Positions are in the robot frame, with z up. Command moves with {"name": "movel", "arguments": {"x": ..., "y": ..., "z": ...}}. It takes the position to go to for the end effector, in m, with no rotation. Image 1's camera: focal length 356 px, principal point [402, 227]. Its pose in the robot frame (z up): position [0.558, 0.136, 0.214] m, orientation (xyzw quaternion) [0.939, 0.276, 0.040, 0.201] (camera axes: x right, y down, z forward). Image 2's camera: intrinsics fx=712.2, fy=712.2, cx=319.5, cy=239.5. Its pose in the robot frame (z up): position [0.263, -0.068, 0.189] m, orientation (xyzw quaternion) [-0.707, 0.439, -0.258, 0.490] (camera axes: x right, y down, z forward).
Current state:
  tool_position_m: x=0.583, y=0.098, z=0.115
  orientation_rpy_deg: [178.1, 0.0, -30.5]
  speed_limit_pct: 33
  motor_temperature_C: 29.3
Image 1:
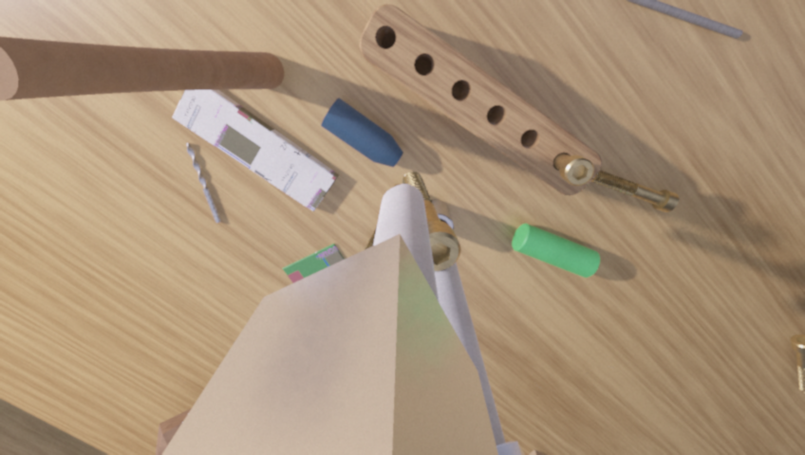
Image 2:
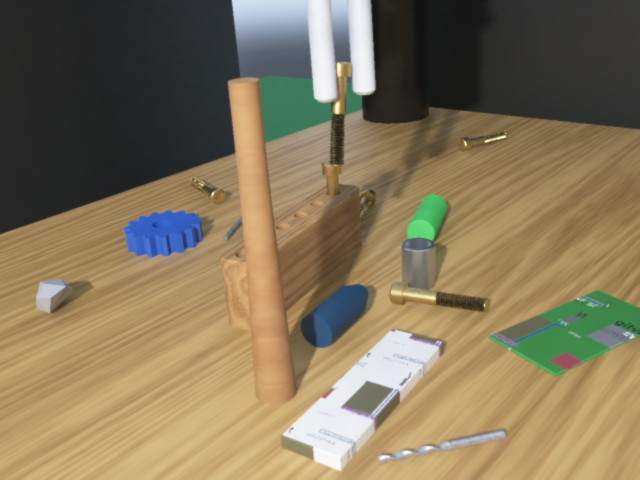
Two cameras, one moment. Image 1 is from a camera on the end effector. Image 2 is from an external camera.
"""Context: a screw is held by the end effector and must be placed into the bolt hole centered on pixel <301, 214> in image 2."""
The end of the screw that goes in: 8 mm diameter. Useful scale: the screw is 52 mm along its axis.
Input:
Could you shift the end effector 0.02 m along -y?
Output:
{"name": "movel", "arguments": {"x": 0.583, "y": 0.078, "z": 0.115}}
